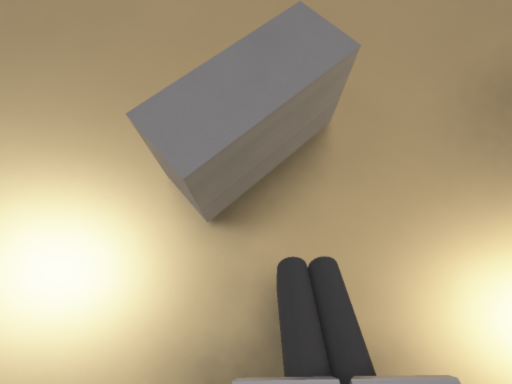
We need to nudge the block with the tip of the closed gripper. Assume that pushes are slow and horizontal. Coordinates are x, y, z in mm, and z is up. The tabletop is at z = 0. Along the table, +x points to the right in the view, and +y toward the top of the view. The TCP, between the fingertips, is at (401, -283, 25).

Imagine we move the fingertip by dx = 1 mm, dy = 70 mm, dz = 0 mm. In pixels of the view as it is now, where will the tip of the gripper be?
(297, 93)

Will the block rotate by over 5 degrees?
Yes

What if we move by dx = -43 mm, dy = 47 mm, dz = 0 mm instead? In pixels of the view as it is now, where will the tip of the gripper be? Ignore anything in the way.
(182, 144)

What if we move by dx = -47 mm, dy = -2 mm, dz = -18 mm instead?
(171, 283)
